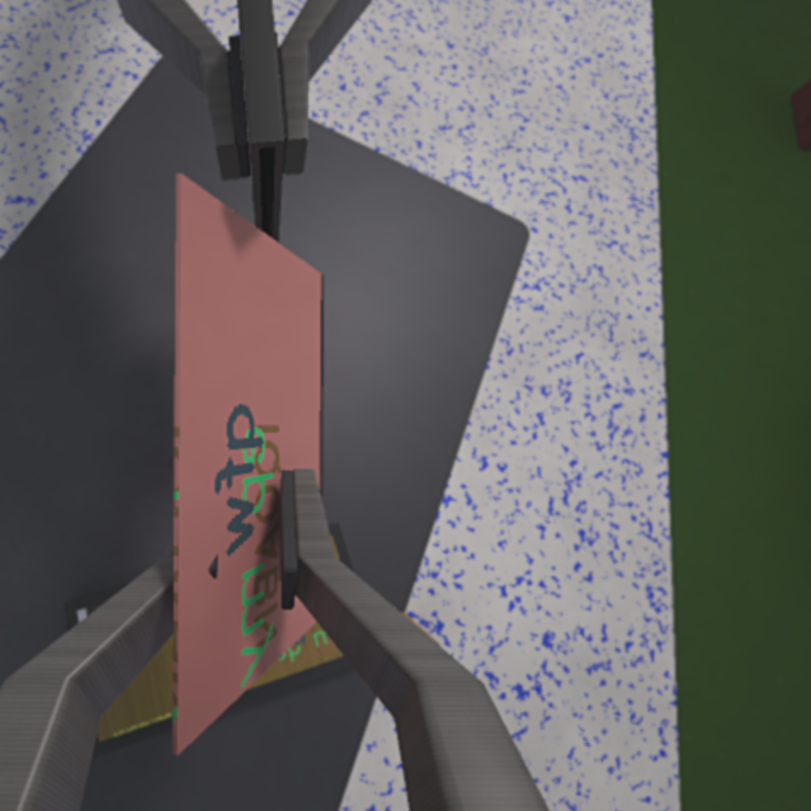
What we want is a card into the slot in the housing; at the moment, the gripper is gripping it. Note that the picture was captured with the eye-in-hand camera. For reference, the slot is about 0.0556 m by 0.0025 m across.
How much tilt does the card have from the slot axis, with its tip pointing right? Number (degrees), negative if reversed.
5

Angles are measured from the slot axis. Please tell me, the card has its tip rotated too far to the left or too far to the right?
Too far to the right.

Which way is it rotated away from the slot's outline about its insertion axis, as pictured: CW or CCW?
CCW

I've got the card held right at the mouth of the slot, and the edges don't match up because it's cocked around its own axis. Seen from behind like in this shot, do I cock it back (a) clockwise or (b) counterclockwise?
a

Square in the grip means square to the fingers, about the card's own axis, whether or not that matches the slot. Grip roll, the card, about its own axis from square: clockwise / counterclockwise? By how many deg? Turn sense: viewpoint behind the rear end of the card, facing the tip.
counterclockwise, 30°

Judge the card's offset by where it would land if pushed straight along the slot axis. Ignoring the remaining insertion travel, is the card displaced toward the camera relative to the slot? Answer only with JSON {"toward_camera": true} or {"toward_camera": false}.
{"toward_camera": true}

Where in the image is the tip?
(269, 237)

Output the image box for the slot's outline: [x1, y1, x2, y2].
[259, 146, 275, 268]

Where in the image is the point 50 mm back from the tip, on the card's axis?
(267, 488)

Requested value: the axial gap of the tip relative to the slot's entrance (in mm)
6.1 mm

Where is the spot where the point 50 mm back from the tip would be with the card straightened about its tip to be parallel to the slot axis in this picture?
(290, 488)

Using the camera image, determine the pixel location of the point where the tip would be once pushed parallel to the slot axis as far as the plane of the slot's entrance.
(266, 207)
